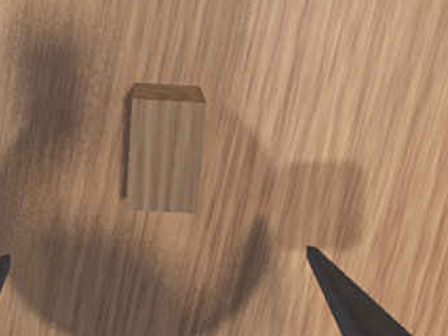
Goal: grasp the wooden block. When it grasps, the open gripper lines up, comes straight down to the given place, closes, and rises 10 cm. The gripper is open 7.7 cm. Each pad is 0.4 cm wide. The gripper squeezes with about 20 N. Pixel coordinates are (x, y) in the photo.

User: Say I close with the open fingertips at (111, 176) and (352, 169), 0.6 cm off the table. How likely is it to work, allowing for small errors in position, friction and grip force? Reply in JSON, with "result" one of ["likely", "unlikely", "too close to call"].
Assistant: {"result": "too close to call"}
